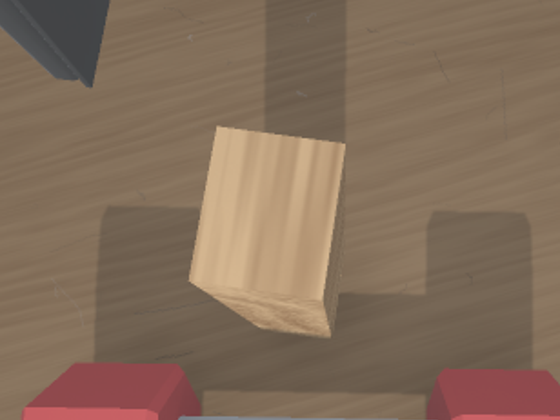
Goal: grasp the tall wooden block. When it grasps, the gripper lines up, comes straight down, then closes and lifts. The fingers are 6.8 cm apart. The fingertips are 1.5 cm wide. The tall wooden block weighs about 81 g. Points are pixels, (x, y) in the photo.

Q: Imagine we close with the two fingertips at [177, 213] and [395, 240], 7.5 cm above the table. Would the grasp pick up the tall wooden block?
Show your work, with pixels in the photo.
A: Way in: clear.
The fingers overlap it by 3.2 cm from their tips.
Width at the pads: 3.2 cm
Once gripped, the pads press on it head-on.
Weight: about 81 g
Center of mass: [291, 264], 0.7 cm horizontally from the middle of where it's gripped
The pads can hold that.
Answer: Yes.
